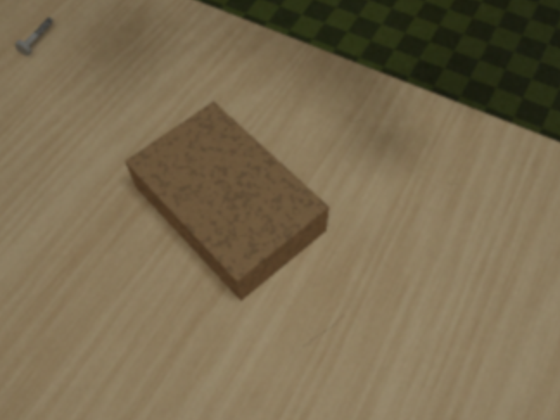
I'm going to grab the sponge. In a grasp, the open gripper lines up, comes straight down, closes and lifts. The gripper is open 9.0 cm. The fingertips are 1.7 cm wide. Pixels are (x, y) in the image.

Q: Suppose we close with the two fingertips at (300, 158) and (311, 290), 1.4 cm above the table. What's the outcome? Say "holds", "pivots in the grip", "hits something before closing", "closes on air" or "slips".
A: slips
